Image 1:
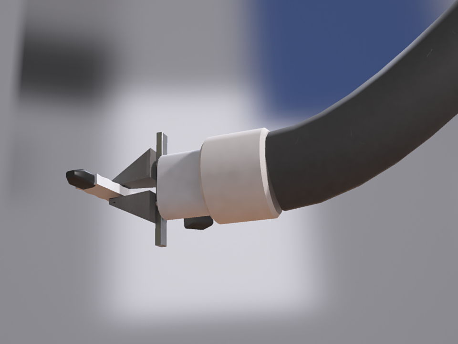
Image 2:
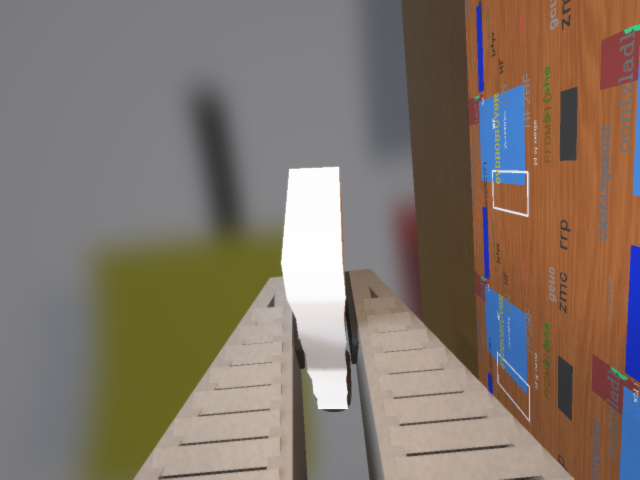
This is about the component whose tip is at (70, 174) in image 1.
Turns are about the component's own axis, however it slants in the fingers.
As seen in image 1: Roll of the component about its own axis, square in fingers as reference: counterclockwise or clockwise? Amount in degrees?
5 degrees counterclockwise

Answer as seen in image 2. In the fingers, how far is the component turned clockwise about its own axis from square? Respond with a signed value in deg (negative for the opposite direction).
5

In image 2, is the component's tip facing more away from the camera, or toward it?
Away
